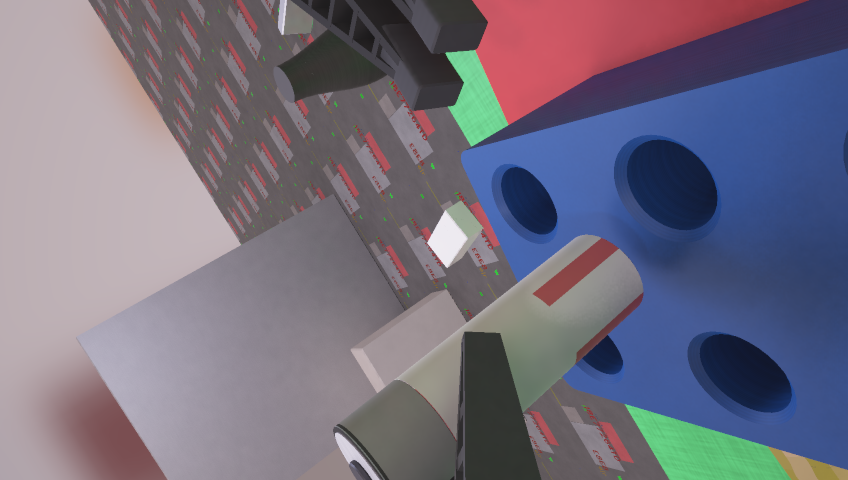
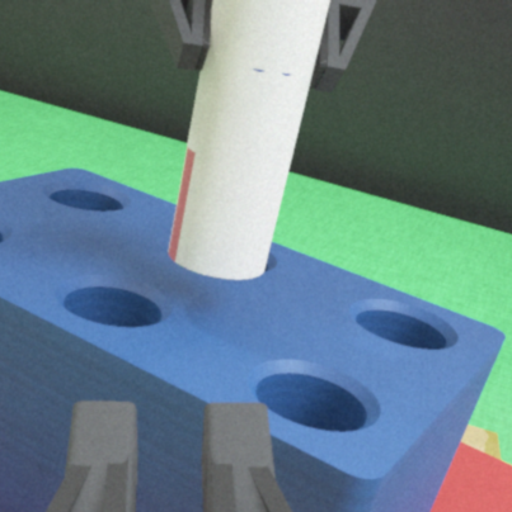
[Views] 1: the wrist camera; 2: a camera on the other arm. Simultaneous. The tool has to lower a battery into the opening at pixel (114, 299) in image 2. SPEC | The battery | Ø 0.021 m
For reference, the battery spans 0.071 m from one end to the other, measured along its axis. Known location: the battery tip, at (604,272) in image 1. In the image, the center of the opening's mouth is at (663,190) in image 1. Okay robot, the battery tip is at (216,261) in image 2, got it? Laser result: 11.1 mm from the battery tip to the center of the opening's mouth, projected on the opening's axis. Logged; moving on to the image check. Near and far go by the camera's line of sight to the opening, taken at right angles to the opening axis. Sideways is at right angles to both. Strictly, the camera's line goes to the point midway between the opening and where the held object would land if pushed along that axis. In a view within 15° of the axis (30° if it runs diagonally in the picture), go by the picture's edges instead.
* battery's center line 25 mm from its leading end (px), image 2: (240,144)
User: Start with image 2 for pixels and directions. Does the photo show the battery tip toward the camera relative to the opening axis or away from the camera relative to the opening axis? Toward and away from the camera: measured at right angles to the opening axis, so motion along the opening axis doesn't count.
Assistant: away
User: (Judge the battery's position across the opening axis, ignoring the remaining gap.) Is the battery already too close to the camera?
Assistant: No
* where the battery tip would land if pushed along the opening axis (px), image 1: (634,249)
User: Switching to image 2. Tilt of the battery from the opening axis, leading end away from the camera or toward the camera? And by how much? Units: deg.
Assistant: 1° toward
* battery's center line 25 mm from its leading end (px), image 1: (531,334)
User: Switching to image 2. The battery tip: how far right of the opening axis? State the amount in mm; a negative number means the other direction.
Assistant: 20
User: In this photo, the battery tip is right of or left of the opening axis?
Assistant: right
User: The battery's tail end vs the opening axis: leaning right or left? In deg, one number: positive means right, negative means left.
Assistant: 0
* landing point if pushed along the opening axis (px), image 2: (206,307)
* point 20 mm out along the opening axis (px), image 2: (127,211)
